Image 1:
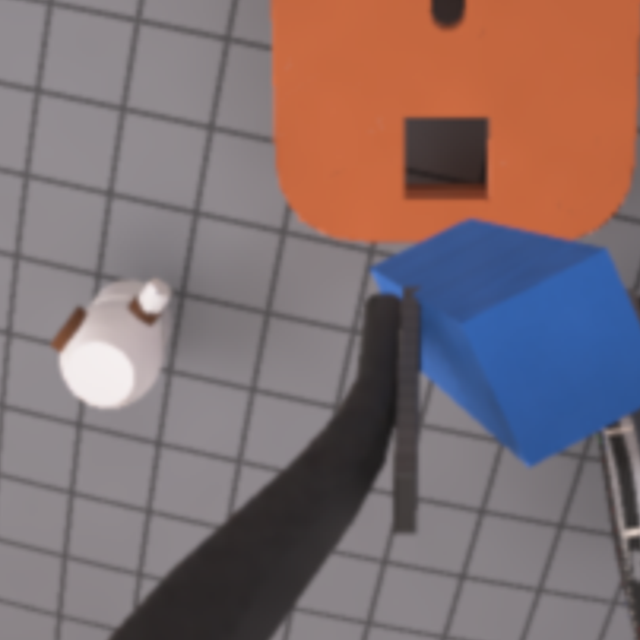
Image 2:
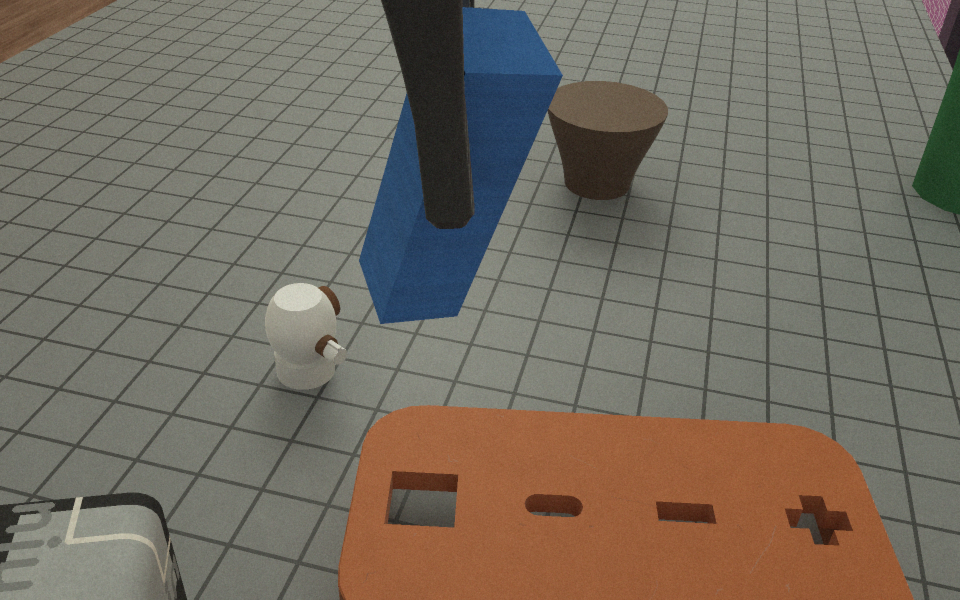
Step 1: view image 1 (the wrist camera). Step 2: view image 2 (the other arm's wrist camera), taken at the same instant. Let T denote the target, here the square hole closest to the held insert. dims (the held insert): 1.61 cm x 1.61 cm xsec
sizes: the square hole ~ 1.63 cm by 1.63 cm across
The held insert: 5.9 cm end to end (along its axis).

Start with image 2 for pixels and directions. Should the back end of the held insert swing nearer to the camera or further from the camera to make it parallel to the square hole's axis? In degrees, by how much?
further, 13°
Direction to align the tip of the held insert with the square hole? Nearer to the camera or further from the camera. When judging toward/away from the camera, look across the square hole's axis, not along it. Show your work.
Image 2: tip at (407,288), square hole at (422,498)
Image 1: tip at (443,293), square hole at (446,158)
Let g be the gap along the axis, d the offset away from image 2's camera, and s the offset to the right in image 2
s ≈ -2.6 mm
In image 2 it looks 40.9 mm out along the axis: 0.65 g + 0.76 d + 0.01 s = 40.9
In image 1 it looks -1.1 mm across the axis (right is positive): -1.0 d - 0.06 s = -1.1
Solving: g = 61.5 mm, d = 1.3 mm
Final answer: nearer
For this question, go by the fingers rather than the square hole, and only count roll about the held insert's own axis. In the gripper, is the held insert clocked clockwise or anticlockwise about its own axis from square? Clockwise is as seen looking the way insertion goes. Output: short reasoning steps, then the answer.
Across its tip, its midline runs from (369,291) to (444,285)
Square in the fingers, that would run from (368,277) to (446,298)
So it's rolled about 26° anticlockwise
Final answer: anticlockwise
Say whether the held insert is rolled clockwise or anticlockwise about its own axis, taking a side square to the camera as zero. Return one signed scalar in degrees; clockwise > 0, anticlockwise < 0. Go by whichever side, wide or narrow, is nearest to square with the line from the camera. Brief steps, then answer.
Across its tip, its midline runs from (369,291) to (444,285)
Square to the camera, that would run from (369,274) to (445,301)
So it's rolled about 32° anticlockwise
Final answer: -32
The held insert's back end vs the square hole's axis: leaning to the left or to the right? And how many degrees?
right, 14°
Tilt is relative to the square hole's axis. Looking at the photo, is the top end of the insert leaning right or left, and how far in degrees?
Right, 14°
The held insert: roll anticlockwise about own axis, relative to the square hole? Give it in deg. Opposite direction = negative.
24
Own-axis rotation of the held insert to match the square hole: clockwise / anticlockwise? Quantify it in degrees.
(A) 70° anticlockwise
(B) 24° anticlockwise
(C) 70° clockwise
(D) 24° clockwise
D
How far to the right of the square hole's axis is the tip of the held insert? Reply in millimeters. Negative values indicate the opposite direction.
-2.6
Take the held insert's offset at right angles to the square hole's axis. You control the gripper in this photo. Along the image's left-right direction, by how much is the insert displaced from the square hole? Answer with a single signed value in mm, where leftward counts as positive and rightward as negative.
+2.6 mm
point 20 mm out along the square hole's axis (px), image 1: (447,189)
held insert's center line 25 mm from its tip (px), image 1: (485,315)
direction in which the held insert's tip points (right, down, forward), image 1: [-0.18, -0.05, 0.98]
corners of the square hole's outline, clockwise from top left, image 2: (392,471), (458,474), (454,527), (384,523)
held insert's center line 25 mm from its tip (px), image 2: (439,199)
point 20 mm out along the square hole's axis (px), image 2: (421,439)
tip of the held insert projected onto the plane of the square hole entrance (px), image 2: (411,494)
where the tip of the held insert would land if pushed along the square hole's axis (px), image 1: (441,172)
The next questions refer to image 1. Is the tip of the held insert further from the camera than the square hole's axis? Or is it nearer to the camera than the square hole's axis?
further
